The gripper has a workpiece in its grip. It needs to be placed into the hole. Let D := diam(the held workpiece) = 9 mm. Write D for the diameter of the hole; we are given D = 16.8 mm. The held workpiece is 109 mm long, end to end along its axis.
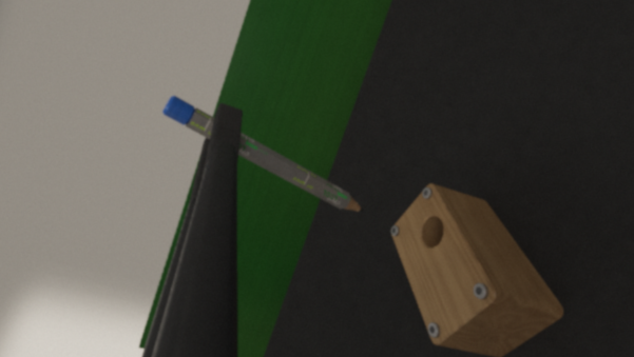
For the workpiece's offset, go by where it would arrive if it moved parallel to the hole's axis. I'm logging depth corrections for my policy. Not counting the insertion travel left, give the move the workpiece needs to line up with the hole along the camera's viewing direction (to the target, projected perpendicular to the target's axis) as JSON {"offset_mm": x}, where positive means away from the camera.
{"offset_mm": 2.2}
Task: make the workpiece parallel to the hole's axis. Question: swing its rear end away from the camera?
Yes
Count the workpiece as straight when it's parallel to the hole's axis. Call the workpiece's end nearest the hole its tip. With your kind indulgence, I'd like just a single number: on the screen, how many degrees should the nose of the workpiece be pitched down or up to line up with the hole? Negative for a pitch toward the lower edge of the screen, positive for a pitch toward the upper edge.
+10°
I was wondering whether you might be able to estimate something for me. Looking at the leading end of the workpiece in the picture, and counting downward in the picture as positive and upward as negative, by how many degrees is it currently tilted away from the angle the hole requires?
+10°
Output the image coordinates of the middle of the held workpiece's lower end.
(362, 210)
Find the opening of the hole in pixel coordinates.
(431, 231)
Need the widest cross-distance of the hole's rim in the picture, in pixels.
31 px
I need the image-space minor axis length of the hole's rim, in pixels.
22 px
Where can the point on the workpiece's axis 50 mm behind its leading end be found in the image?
(283, 167)
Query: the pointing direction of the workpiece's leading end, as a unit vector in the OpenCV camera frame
[0.81, 0.47, 0.35]
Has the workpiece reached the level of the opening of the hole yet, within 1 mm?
No
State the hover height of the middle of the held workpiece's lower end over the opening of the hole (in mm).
43.3 mm
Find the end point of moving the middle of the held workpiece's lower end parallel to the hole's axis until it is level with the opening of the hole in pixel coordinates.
(434, 231)
